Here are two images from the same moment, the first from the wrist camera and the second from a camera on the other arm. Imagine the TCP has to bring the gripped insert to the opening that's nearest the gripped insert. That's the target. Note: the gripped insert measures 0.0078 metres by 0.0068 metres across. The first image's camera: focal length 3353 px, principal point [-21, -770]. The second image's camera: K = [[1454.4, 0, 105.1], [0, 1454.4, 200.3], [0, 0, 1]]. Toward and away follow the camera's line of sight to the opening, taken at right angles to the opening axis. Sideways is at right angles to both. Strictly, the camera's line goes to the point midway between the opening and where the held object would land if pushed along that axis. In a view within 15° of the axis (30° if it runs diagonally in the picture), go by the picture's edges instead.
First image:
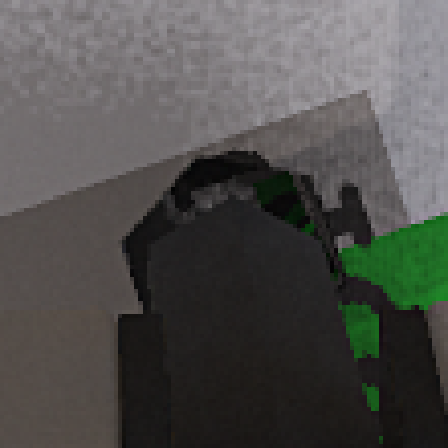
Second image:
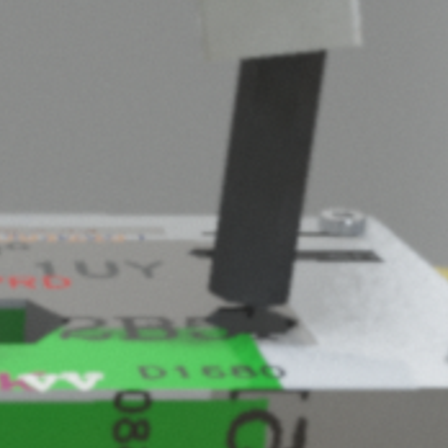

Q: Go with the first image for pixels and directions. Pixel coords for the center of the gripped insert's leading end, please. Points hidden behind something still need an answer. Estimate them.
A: [236, 291]

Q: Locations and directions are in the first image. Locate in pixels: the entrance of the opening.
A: [234, 263]

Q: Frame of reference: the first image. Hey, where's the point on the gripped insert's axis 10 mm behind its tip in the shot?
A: [250, 369]

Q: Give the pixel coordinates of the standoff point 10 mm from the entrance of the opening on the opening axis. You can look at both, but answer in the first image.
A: [277, 355]

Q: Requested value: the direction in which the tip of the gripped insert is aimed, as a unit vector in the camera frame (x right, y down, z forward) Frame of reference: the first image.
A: [0.02, 0.04, 1.00]

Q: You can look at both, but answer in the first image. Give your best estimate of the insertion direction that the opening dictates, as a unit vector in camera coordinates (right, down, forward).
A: [-0.08, -0.03, 1.00]

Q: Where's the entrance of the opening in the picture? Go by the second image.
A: [250, 320]

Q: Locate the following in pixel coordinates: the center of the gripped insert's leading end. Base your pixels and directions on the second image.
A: [247, 299]

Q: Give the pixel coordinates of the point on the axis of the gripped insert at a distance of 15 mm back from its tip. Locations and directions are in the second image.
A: [270, 142]

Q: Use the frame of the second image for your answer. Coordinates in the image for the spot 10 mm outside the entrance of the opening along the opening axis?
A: [257, 217]

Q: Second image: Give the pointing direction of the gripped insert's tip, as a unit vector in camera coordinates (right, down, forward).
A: [-0.13, 0.98, 0.15]

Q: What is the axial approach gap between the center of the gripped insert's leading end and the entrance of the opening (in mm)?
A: 1.9

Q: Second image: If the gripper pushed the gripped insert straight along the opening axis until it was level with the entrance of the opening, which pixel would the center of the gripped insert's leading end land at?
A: [246, 318]

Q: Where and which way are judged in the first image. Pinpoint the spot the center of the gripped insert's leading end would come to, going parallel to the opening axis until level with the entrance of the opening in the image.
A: [228, 275]

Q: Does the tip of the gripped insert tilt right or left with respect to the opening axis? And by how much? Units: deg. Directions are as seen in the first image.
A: 4° right

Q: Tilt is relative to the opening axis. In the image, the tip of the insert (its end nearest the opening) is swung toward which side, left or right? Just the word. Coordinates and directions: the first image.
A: right

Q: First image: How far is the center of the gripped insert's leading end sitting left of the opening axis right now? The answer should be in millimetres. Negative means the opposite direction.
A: 0.4

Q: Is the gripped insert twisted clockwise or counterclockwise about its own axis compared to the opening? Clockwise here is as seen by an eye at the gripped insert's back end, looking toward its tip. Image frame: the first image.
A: Clockwise

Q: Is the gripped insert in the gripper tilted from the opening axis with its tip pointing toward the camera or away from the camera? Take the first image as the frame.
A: Away

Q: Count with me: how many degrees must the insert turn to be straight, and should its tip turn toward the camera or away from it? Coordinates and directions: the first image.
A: 6 degrees, toward the camera.

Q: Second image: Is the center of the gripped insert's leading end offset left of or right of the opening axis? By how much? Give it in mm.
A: 0.5 mm left

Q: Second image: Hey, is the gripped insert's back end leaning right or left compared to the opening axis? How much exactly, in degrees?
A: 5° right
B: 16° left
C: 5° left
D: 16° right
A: A

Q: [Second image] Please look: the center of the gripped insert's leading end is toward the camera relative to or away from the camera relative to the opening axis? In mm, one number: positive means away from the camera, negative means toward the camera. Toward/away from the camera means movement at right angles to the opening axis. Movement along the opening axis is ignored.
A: 0.3
